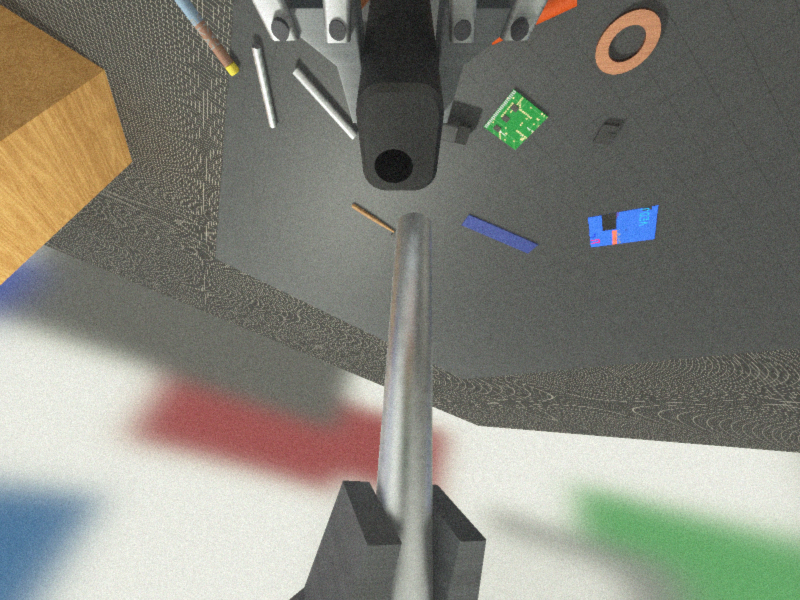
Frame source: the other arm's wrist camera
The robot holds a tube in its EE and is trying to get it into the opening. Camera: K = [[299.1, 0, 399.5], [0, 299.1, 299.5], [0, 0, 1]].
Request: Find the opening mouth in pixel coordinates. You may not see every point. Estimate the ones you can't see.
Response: (393, 167)
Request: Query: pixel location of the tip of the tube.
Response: (414, 225)
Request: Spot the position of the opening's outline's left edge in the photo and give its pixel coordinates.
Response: (374, 167)
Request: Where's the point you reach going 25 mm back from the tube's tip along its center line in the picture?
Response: (411, 296)
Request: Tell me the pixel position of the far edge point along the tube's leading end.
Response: (413, 237)
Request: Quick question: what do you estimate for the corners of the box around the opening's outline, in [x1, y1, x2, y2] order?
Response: [374, 149, 413, 182]
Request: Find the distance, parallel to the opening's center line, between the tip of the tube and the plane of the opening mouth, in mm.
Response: 15 mm
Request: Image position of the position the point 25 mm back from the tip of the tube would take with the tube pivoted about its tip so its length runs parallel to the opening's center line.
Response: (416, 296)
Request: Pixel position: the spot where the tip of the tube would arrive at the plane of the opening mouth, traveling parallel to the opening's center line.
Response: (413, 192)
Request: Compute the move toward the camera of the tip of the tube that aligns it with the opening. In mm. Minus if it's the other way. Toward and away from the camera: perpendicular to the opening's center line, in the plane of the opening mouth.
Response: 10
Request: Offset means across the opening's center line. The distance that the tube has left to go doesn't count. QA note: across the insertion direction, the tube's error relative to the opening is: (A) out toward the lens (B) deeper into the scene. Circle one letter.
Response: B
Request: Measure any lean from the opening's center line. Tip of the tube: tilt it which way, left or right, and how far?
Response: 3° to the left
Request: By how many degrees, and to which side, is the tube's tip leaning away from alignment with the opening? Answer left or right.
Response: 3 degrees, right
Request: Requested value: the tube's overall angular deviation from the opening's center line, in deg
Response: 3
